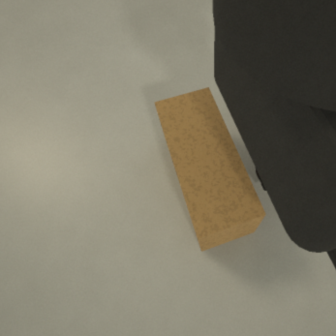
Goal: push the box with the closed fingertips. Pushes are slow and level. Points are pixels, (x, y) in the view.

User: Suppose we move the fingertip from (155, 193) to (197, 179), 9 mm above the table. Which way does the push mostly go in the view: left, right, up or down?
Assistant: right

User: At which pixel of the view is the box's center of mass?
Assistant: (205, 168)

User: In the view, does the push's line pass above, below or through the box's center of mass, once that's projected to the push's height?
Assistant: Through it

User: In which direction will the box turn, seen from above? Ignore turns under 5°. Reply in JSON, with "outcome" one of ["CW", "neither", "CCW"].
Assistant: {"outcome": "neither"}
